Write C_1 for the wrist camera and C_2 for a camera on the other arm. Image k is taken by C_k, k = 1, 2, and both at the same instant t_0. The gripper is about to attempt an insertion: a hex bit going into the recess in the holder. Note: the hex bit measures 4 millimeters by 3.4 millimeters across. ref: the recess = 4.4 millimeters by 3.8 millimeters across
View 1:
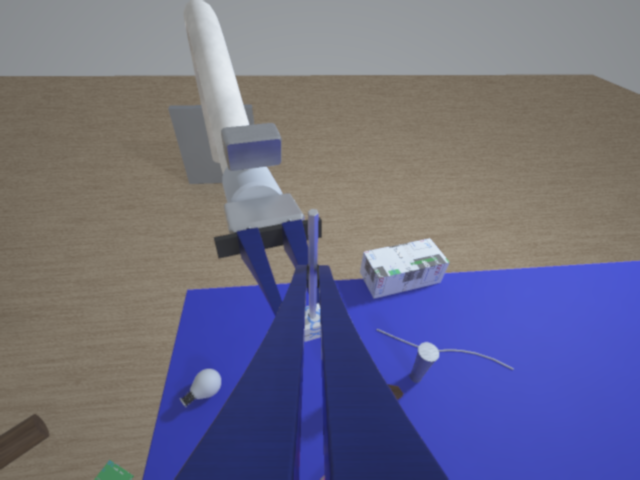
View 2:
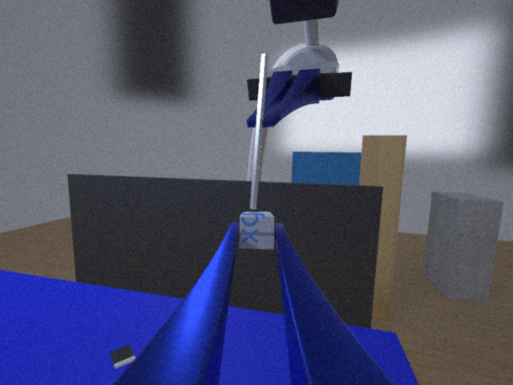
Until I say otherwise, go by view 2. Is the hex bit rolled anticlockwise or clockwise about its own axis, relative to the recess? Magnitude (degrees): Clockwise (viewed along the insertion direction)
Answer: Hard to tell from this view: probably between 22° clockwise and 15° anticlockwise. I'd look again from closer, or from another side.
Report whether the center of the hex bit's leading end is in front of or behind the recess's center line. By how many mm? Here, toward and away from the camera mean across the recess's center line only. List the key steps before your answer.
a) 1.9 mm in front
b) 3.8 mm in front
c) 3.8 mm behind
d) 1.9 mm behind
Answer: View 2: tip at (253, 209), recess at (253, 212)
View 1: tip at (312, 316), recess at (311, 314)
Let g be the gap along the axis, d the offset away from view 2's camera, and s the offset to the right in view 2
s ≈ 0.0 mm
In view 2 it looks 1.9 mm out along the axis: 1.0 g + 0.09 d = 1.9
In view 1 it looks -0.7 mm out along the axis: 0.47 g - 0.8 d - 0.38 s = -0.7
Solving: g = 1.7 mm, d = 1.9 mm
Answer: d
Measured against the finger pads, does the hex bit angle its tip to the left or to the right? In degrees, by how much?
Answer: 0°
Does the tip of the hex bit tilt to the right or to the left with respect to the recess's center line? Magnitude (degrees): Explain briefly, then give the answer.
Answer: Tip at (253, 209)
50 mm back along its center line: (260, 117)
If it were straight, that would be at (254, 116)
The difference has a component of 6.0 px to the right
At about 1.84 px/mm, that's 6.0 / 1.84 = 3.3 mm
Its rear end leans asin(3.3 / 50) = 4° that way, so its tip points to the left
Answer: 4° left
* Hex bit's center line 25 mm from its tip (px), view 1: (312, 293)
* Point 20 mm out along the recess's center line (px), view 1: (313, 296)
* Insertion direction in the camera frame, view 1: [-0.07, 0.65, 0.76]
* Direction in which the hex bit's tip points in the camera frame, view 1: [-0.01, 0.63, 0.77]
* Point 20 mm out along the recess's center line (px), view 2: (253, 175)
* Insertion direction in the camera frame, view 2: [-0.01, 1.00, 0.02]
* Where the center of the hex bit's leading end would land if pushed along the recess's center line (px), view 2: (253, 212)
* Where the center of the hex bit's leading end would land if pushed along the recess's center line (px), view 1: (312, 317)
